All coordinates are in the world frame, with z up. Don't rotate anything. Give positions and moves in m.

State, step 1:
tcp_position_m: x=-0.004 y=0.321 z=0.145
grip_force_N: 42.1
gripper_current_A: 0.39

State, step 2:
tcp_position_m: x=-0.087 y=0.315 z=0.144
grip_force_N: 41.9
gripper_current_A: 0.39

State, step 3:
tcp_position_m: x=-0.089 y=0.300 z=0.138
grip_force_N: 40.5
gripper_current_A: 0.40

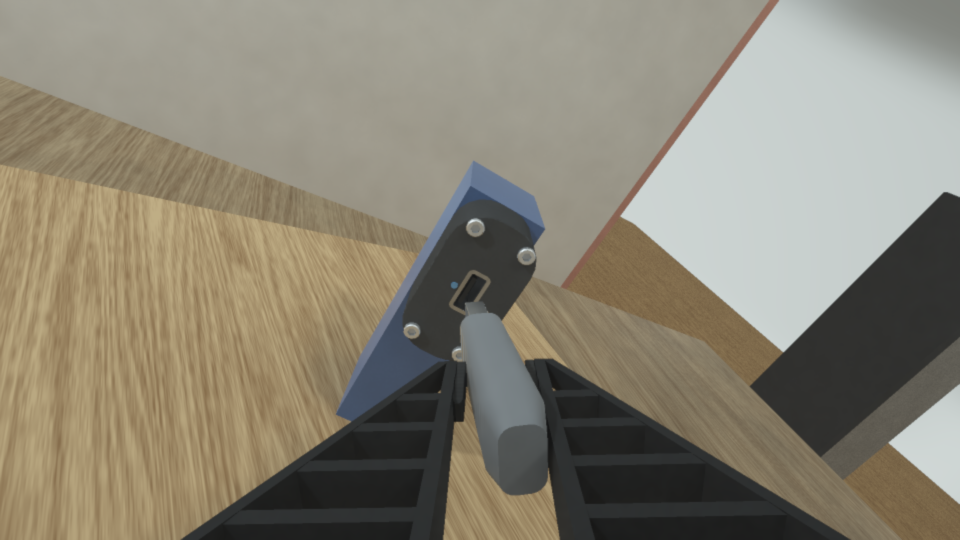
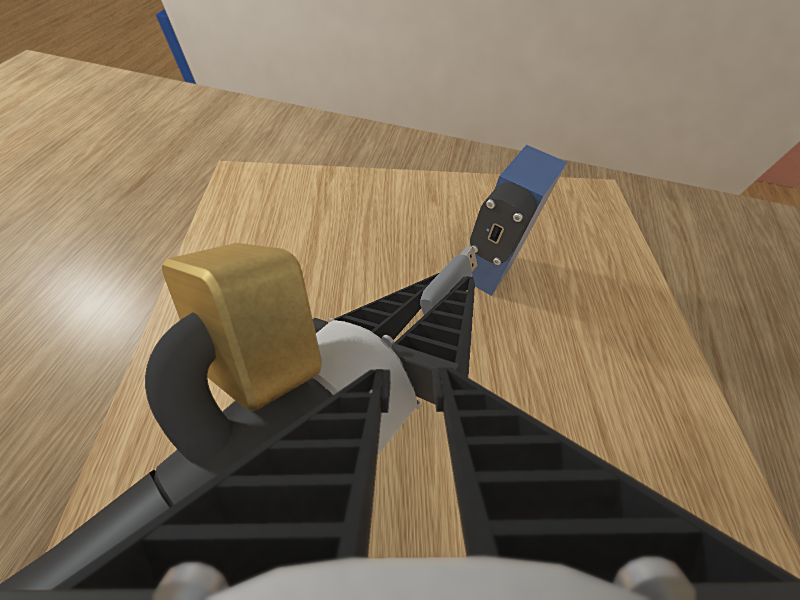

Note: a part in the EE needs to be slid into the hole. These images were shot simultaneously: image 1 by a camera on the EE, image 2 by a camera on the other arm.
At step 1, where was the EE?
x=-0.004 y=0.321 z=0.145

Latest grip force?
40.5 N

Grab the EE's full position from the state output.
x=-0.089 y=0.300 z=0.138
